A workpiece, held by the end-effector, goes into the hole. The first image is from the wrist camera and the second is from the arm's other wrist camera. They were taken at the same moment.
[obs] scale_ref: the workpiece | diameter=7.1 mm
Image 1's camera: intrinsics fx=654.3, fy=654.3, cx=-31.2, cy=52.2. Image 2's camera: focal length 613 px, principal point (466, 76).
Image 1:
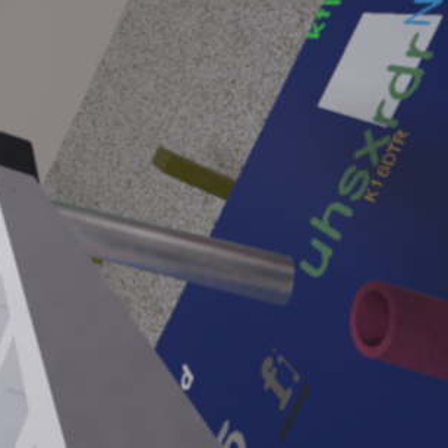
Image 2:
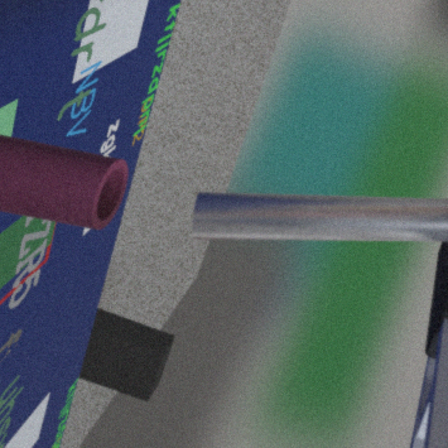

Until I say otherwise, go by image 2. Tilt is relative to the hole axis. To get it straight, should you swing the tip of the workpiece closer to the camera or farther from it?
farther
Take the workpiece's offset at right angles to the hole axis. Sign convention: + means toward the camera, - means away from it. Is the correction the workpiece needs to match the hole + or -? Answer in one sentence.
The correction is +.
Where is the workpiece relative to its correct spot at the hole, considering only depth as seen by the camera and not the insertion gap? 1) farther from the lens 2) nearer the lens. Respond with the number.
1
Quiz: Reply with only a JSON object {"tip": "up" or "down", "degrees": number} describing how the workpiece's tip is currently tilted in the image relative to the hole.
{"tip": "down", "degrees": 10}
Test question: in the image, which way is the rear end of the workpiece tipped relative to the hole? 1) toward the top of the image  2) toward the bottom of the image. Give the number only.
1
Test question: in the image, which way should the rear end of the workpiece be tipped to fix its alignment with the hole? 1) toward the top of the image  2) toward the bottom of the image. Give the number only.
2
